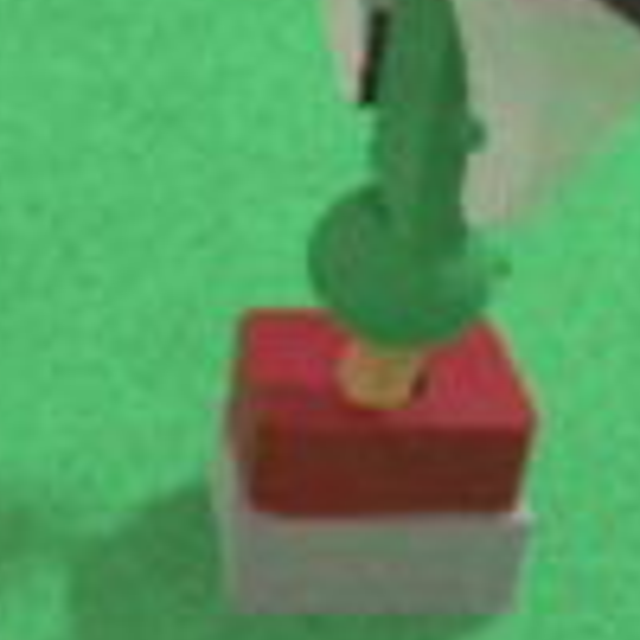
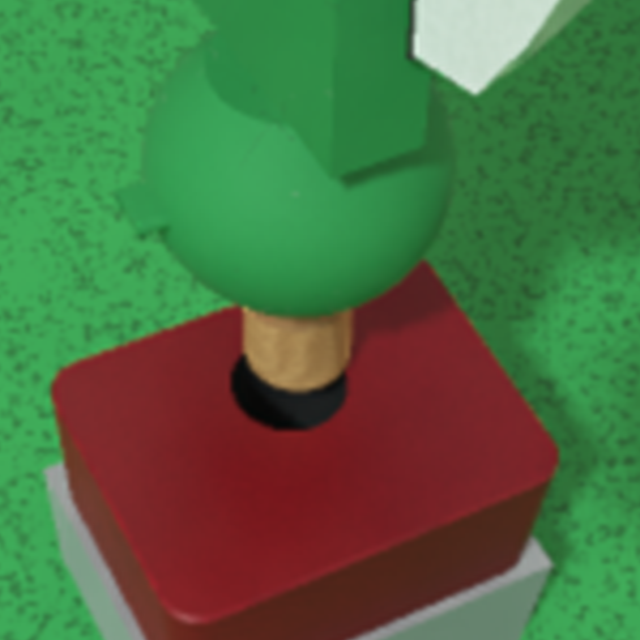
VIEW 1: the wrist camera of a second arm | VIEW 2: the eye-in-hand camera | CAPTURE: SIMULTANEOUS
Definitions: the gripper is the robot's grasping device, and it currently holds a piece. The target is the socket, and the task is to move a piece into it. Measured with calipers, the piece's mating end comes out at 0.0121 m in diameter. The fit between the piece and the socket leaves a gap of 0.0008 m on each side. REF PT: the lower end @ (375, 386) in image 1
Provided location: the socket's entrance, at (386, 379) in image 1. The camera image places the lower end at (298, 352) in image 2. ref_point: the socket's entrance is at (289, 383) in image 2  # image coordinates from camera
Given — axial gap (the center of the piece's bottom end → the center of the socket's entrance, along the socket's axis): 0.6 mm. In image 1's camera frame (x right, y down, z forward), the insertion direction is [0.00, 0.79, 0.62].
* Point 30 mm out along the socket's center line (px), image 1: (411, 224)
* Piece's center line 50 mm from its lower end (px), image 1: (428, 126)
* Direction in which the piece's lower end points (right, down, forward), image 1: [-0.02, 0.74, 0.67]
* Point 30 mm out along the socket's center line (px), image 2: (303, 168)
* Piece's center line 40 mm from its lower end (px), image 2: (298, 16)
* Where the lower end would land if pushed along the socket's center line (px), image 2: (298, 355)
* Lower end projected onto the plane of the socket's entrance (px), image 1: (375, 389)

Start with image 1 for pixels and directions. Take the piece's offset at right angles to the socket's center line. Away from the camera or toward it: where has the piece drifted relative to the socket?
Toward it

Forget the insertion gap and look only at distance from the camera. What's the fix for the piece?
Move it away from the camera.

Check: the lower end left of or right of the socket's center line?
Left

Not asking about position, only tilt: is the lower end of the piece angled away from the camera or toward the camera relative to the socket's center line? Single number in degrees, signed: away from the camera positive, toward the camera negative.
4

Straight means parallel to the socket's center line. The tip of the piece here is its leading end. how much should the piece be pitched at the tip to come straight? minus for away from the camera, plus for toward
+4°

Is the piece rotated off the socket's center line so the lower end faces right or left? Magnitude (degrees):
Left, 2°

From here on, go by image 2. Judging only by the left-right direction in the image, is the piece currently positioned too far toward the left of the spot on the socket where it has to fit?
No

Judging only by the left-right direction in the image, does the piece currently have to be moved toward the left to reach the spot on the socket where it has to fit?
Yes

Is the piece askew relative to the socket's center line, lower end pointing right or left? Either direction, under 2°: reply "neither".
Right
